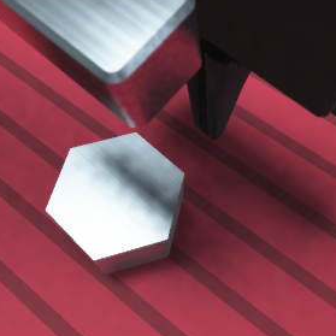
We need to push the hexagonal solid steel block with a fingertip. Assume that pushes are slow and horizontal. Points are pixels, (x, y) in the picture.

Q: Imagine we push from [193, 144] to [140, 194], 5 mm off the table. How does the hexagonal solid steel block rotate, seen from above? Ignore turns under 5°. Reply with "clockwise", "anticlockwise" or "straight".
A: straight
